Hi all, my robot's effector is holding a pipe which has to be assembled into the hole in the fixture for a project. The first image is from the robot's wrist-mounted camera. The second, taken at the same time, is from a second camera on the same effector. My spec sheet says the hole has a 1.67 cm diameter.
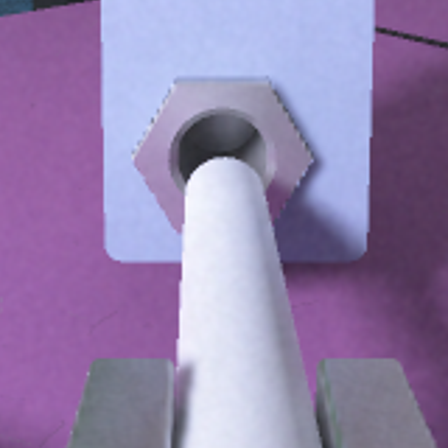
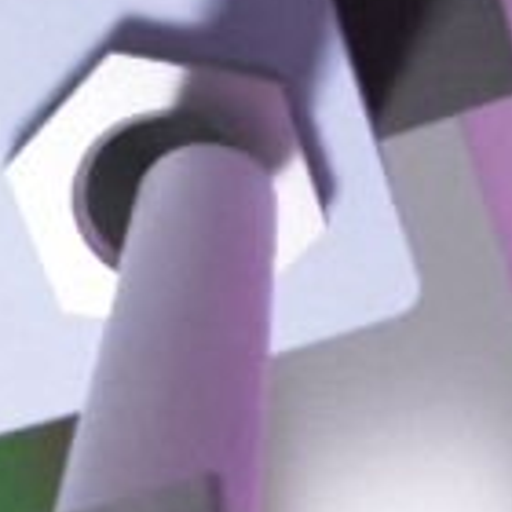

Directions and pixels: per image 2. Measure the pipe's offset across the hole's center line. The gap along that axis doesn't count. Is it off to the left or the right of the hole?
right

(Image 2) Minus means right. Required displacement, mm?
4 mm

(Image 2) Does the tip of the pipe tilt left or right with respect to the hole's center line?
right

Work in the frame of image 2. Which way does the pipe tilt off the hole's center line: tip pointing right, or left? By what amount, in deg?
right, 4°

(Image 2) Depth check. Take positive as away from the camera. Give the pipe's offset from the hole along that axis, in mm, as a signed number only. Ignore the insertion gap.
-2

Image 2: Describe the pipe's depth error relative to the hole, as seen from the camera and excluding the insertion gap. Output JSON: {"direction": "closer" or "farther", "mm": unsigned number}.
{"direction": "closer", "mm": 2}

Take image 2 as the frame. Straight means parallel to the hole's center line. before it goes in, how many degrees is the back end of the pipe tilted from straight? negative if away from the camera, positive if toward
-2°
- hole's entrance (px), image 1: [222, 160]
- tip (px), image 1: [224, 196]
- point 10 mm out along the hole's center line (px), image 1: [223, 180]
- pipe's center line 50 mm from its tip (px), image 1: [235, 320]
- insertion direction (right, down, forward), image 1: [0.00, -0.15, 0.99]
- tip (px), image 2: [207, 210]
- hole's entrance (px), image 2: [166, 199]
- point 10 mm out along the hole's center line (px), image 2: [165, 240]
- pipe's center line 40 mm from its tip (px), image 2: [171, 430]
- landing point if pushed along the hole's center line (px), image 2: [206, 184]
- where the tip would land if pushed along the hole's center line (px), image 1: [223, 182]

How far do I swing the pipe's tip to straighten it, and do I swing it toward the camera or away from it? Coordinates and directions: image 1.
5°, toward the camera

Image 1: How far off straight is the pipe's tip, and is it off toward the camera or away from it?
5°, away from the camera
